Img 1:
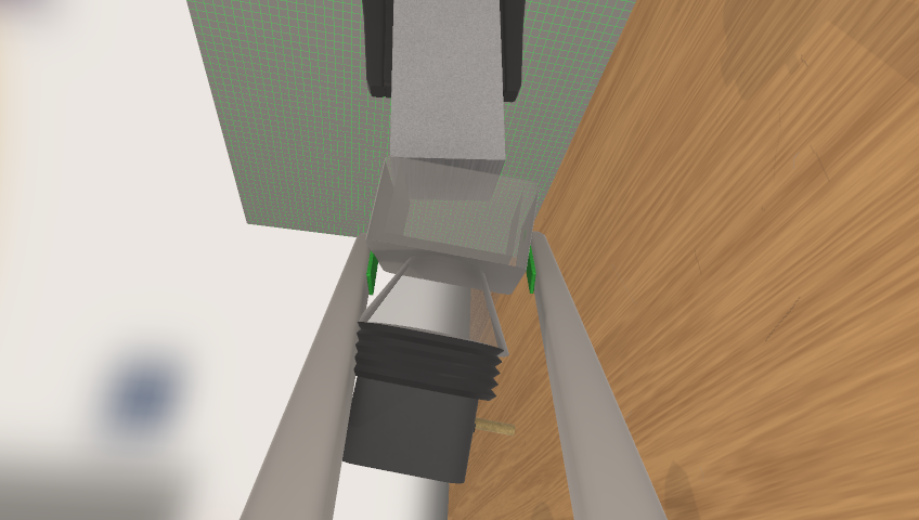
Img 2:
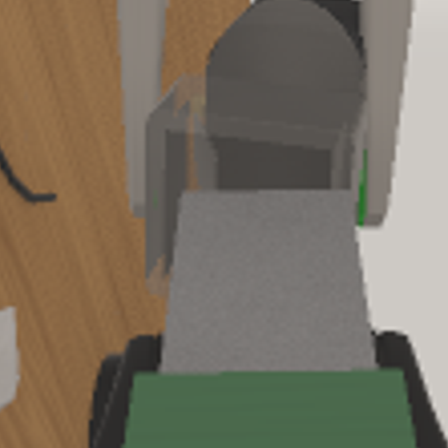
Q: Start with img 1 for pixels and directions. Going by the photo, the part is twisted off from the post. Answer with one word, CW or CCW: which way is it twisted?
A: CCW
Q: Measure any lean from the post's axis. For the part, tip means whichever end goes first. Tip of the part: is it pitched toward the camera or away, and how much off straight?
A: Toward, 1.6°
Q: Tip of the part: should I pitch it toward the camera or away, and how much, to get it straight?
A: Away, 1.6°
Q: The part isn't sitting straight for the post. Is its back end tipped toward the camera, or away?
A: Away
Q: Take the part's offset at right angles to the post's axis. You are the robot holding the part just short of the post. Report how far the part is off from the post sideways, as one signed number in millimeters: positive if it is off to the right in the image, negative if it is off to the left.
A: +3.7 mm
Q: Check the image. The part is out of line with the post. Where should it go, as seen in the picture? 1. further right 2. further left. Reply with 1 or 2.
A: 2
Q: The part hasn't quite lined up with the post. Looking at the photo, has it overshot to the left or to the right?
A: It has overshot to the right.
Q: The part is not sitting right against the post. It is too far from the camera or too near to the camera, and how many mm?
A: Too near to the camera, by 5.0 mm.
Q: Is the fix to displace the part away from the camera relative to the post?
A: Yes
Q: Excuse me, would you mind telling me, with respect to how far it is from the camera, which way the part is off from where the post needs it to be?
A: Too near the camera
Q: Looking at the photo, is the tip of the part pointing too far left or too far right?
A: It's pointing too far right.
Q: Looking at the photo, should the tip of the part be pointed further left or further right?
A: It should be pointed further left.
